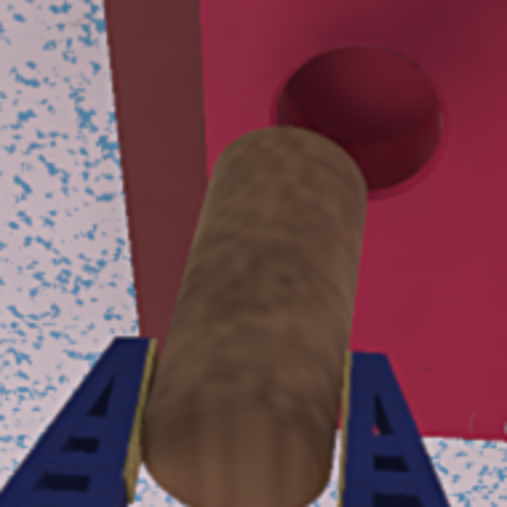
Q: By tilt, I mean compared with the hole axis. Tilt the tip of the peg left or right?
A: Left

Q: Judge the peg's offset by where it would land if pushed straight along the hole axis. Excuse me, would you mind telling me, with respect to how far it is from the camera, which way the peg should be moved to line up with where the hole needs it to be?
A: Nearer the camera

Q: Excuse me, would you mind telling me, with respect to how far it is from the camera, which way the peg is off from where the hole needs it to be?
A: Too far from the camera

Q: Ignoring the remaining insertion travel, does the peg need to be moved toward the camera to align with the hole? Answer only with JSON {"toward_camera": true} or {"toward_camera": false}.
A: {"toward_camera": true}

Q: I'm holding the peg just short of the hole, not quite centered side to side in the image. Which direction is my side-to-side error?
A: Leftward.
